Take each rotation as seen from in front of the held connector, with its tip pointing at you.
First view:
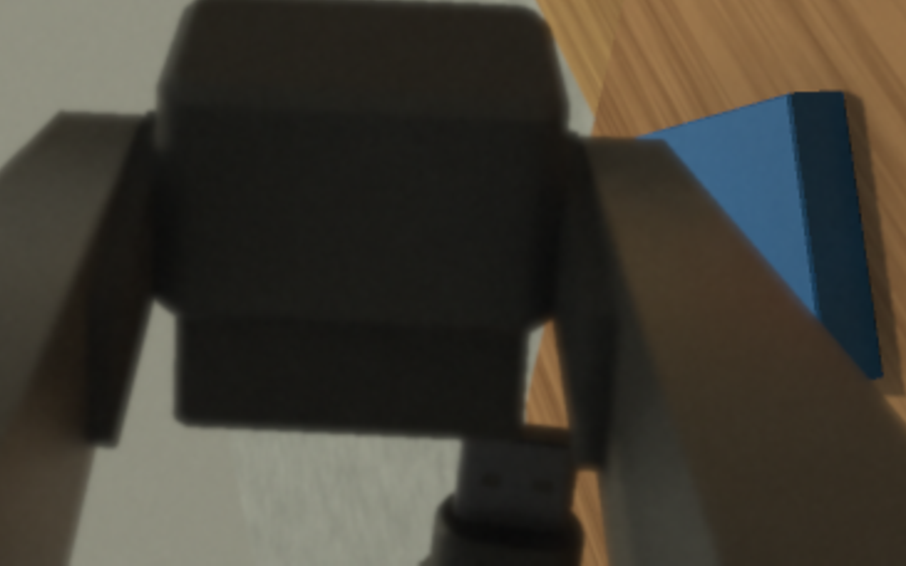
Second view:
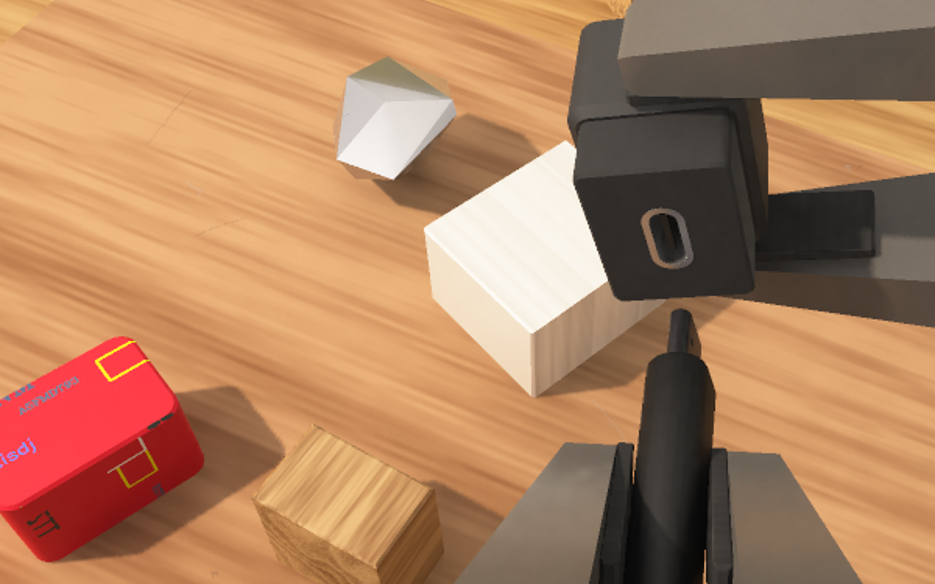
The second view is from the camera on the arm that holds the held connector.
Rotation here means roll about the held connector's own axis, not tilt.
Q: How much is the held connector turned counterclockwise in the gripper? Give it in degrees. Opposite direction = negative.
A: -14
